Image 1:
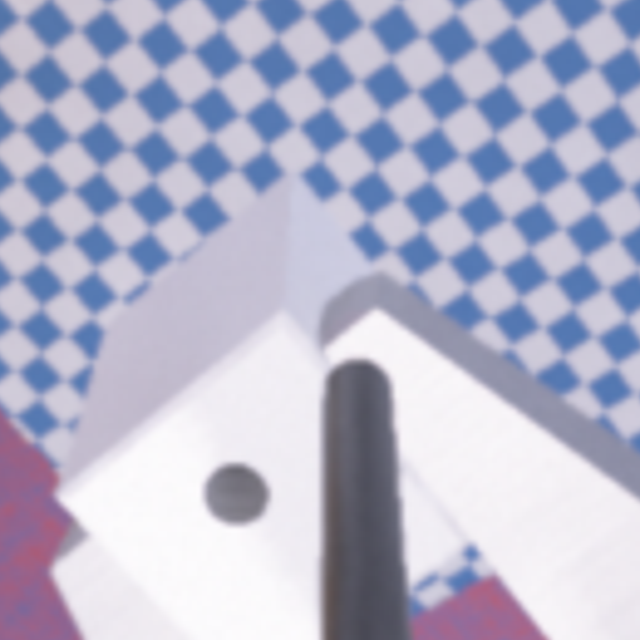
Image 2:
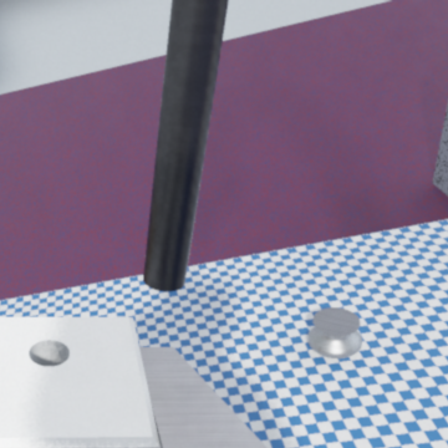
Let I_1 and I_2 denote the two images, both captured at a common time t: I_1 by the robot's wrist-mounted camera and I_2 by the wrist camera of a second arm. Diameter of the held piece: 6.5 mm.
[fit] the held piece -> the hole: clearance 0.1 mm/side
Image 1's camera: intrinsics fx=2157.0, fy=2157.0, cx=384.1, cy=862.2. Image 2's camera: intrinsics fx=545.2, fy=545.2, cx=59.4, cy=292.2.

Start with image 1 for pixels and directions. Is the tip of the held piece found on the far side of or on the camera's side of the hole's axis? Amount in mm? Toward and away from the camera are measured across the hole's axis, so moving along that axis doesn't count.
Camera's side, 14.8 mm

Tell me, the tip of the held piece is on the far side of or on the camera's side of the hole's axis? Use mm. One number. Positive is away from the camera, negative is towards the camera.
-14.8
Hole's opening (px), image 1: [235, 495]
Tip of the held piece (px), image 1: [357, 392]
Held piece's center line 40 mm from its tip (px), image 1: [363, 569]
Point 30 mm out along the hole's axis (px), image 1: [221, 623]
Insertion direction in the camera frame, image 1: [-0.02, -0.51, 0.86]
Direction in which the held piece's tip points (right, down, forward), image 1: [-0.02, -0.51, 0.86]
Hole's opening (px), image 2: [49, 352]
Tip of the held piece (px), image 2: [163, 280]
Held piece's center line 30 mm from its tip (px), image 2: [189, 79]
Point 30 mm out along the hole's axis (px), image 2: [47, 177]
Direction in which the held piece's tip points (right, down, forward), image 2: [0.00, 0.83, 0.55]
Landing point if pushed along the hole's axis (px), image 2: [156, 338]
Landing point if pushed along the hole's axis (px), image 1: [356, 352]
